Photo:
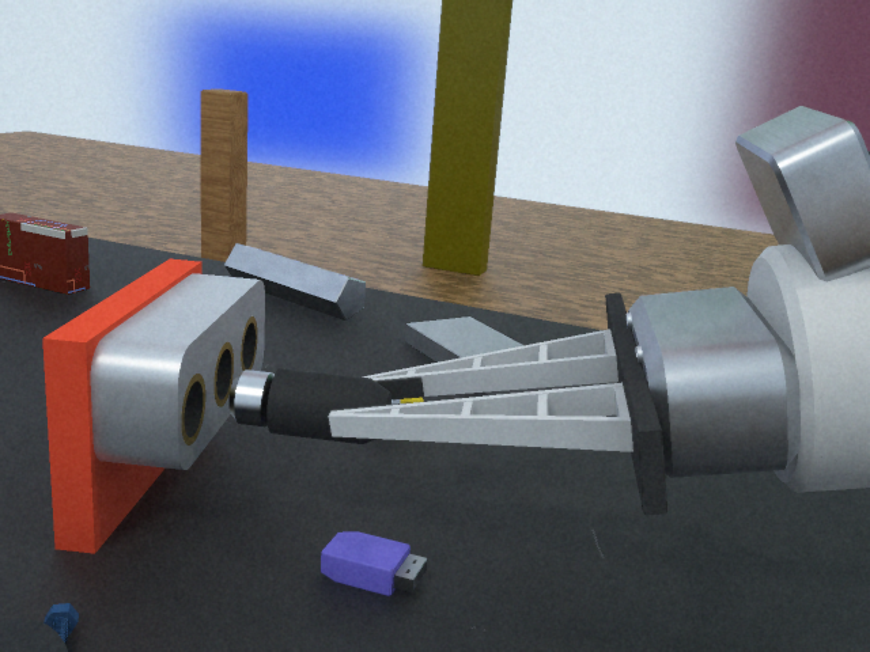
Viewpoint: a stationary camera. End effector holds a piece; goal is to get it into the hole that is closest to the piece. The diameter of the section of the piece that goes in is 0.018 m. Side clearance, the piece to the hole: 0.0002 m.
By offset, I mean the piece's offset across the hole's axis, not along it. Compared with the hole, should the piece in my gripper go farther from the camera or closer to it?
It should go closer to the camera.

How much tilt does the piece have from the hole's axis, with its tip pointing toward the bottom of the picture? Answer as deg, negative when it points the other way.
-1

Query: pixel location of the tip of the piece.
(235, 395)

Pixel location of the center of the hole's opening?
(193, 409)

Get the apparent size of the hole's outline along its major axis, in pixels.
57

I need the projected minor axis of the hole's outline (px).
18

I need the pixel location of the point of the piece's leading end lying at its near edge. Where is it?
(229, 395)

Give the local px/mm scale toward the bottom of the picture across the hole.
3.1

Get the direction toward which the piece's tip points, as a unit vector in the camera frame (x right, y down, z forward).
[-0.99, -0.11, 0.08]

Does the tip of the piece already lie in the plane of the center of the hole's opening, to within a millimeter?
no

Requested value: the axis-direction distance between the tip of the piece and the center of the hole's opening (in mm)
12

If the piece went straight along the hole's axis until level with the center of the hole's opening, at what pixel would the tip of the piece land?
(200, 392)

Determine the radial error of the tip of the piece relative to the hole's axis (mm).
8
